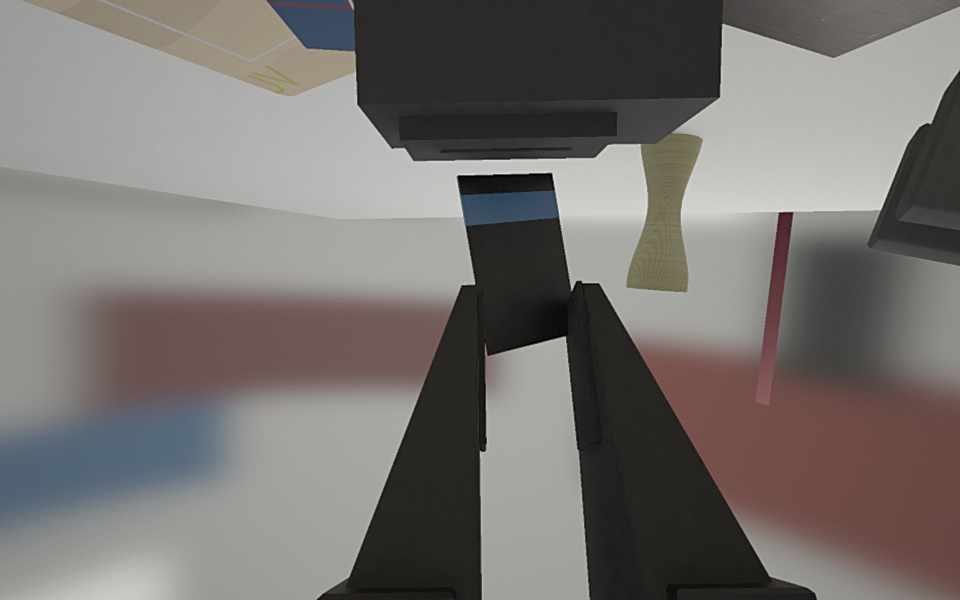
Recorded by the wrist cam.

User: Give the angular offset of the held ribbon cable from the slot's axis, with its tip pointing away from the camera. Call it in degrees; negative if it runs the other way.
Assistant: 3
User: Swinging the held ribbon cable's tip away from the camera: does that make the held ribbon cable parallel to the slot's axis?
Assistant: no
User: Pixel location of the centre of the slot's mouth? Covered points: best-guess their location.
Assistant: (505, 150)
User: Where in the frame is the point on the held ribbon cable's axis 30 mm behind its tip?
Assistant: (530, 315)
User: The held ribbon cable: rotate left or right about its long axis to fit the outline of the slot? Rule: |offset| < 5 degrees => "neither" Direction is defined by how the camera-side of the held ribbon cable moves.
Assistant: left
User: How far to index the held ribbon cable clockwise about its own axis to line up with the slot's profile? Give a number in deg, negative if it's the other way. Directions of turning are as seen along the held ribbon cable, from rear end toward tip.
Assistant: -28
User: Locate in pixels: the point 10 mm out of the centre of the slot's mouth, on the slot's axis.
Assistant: (506, 204)
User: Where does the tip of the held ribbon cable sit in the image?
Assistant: (507, 174)
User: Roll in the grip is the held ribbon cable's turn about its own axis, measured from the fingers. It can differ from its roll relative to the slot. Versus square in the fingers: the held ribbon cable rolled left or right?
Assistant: right
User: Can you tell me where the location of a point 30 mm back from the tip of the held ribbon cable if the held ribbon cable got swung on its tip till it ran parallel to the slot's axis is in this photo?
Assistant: (508, 316)
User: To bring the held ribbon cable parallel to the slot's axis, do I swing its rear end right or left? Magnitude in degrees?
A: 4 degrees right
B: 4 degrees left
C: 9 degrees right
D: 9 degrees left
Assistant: D
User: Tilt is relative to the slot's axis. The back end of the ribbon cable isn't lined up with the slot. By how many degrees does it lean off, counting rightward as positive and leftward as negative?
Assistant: +9°
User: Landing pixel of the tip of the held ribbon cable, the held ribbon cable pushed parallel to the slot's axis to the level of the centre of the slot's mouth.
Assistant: (506, 163)
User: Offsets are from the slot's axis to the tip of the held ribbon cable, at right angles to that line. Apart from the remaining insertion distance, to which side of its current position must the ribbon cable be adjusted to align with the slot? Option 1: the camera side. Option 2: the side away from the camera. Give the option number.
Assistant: 1
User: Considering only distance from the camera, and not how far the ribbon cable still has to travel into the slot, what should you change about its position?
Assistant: Move it closer to the camera
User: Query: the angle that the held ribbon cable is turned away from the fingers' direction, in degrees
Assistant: 27 degrees
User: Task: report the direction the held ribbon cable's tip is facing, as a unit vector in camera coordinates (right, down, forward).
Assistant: [-0.17, -0.99, -0.02]
